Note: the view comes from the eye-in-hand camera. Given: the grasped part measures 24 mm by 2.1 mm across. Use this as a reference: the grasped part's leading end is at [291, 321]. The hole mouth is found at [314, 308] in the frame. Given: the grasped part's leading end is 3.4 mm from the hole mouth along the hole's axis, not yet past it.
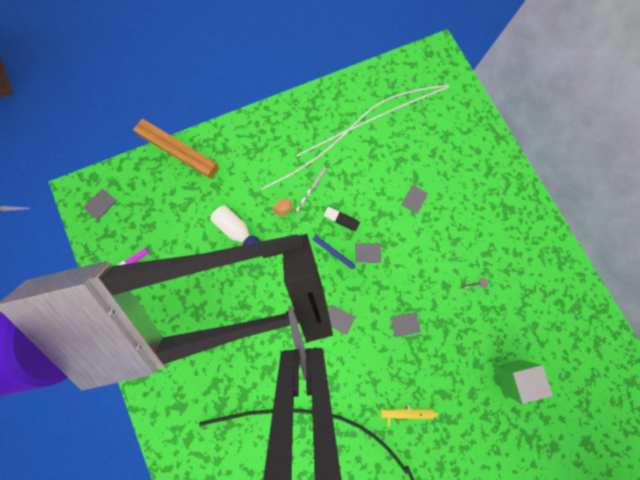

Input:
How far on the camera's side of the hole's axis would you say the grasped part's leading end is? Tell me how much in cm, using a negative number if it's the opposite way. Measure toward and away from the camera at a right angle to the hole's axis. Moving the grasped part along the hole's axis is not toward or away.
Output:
-0.4
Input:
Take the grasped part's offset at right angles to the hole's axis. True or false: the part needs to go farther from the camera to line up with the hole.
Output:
False
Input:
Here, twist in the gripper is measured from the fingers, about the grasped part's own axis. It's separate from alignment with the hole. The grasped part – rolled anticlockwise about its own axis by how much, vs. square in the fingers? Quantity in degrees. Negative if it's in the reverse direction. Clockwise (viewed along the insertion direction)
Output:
0
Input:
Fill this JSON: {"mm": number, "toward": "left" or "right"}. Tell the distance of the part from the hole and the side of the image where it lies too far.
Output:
{"mm": 14, "toward": "left"}
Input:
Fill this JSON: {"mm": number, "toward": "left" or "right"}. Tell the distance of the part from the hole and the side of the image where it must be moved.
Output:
{"mm": 14, "toward": "right"}
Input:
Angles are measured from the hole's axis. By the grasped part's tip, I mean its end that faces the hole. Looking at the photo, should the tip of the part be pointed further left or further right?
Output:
It should be pointed further right.
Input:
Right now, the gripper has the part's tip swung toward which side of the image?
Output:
Left
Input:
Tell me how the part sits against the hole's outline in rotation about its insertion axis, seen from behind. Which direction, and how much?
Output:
Clockwise, 11 degrees
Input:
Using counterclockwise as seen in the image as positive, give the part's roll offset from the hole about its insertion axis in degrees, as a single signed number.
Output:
-11
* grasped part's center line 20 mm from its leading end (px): [299, 346]
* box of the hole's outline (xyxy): [307, 292, 322, 324]
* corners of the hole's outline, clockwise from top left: [307, 293], [312, 292], [322, 322], [317, 324]
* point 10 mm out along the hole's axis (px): [316, 320]
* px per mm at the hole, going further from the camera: 1.3
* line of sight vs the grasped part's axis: 43 deg
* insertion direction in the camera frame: [-0.12, -0.49, 0.87]
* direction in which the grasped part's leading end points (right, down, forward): [-0.28, -0.45, 0.85]
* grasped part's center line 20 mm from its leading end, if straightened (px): [293, 348]
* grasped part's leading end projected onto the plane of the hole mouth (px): [291, 317]
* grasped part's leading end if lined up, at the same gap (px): [315, 312]
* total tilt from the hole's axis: 9 deg
